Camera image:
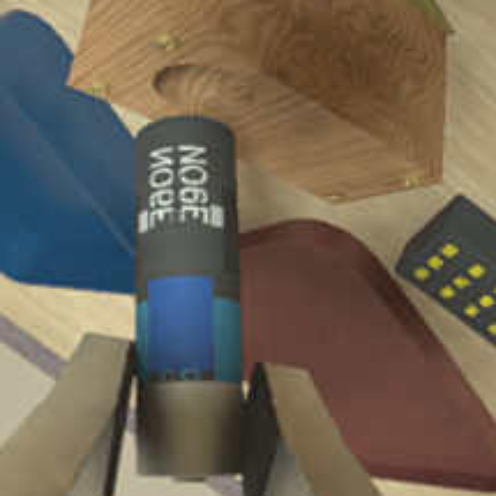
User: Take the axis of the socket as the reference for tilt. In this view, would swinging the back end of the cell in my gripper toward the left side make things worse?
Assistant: No

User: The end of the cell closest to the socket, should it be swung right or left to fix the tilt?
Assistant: It should be swung right.

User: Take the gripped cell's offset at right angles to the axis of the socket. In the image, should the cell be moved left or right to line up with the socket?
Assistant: Right

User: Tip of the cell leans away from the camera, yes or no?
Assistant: Yes
